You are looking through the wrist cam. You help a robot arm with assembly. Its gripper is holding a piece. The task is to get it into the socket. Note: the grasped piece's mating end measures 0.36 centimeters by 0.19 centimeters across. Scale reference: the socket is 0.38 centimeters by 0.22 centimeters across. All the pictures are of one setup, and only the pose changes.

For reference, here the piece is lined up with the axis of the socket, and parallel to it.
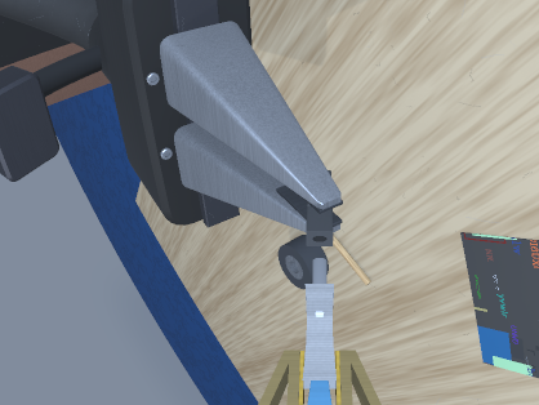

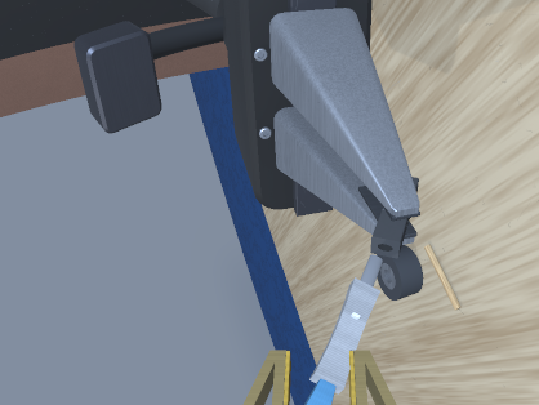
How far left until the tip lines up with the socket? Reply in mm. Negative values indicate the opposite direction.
-1.2

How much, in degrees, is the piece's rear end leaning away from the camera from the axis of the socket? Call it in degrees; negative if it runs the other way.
6

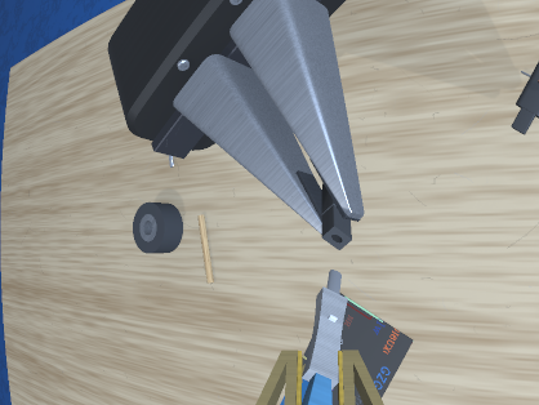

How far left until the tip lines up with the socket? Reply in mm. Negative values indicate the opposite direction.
-0.7

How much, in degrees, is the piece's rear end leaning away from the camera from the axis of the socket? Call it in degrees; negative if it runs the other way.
-5

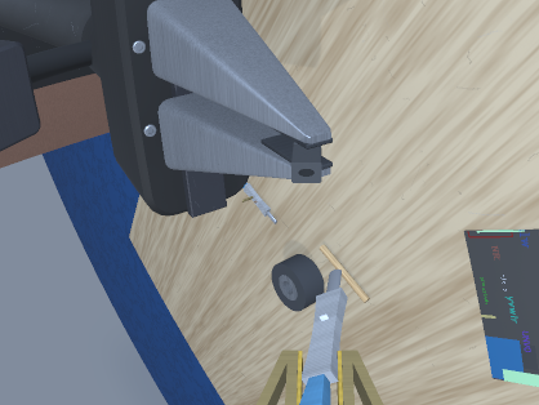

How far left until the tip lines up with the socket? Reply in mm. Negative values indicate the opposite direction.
7.1

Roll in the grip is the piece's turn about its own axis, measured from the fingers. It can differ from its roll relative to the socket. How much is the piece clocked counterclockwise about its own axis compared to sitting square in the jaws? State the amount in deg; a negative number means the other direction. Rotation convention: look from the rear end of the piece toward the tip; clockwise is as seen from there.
28

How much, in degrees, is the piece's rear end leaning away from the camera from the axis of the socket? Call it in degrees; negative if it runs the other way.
-1

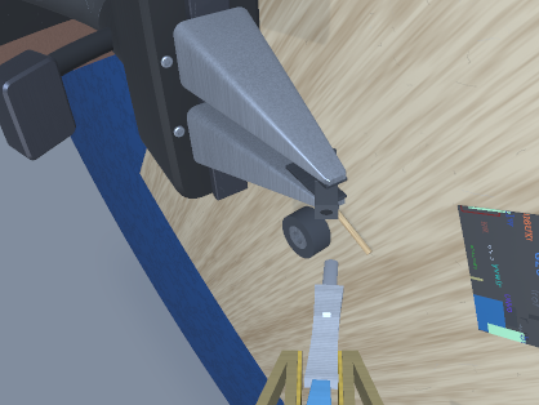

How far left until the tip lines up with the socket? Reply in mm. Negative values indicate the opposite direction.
1.1

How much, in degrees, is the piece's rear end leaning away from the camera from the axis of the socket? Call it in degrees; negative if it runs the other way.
-5

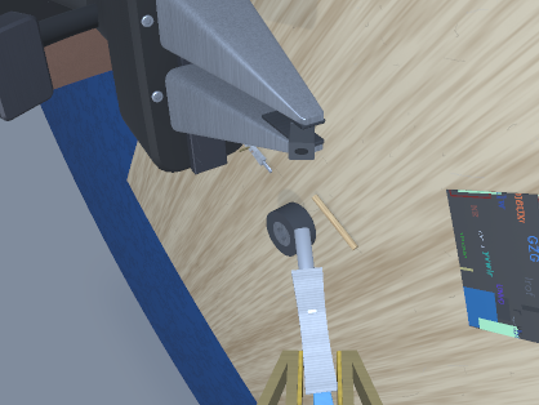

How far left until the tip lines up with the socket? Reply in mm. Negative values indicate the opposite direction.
1.0

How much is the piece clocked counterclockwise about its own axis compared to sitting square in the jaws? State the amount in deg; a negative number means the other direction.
-2

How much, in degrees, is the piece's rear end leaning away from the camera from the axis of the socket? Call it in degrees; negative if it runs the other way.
29

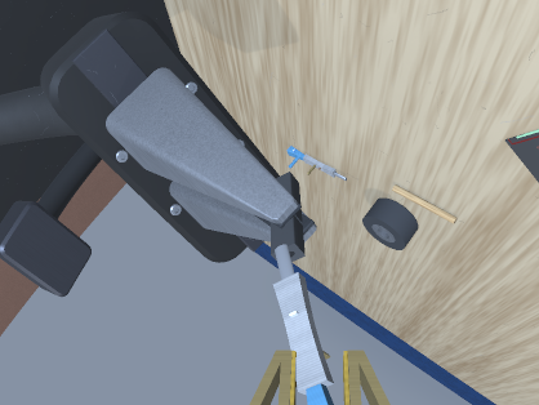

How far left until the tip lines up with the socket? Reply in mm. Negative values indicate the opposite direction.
-1.7

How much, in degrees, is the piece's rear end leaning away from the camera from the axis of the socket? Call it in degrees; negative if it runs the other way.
8

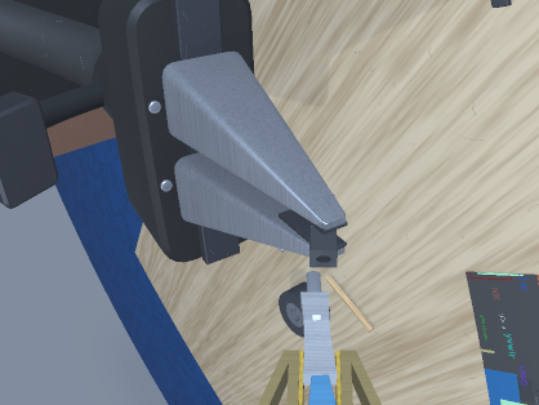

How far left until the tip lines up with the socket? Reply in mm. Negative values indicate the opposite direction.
-2.7

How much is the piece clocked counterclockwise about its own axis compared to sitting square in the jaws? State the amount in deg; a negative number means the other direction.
-1

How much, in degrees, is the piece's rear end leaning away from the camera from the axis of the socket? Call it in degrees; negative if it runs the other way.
-2
